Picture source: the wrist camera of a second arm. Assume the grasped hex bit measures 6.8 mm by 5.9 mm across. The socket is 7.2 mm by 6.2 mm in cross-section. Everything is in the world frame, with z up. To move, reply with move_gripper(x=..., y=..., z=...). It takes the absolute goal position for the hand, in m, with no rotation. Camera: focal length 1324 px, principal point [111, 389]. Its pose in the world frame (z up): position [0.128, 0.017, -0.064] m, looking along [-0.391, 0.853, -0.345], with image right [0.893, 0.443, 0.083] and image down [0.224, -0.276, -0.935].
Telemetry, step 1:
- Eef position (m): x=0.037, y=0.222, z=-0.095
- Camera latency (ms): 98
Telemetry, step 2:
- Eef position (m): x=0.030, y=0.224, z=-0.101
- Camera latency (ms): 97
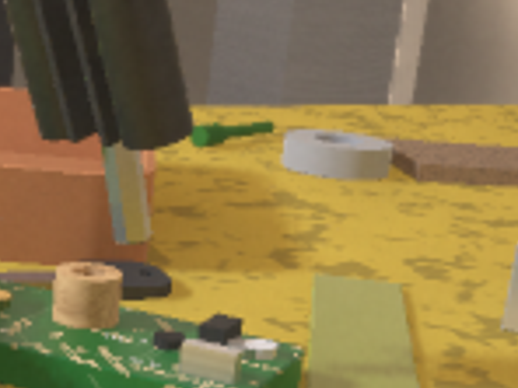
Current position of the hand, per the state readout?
x=0.030, y=0.224, z=-0.101
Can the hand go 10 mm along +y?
move_gripper(x=0.030, y=0.234, z=-0.101)
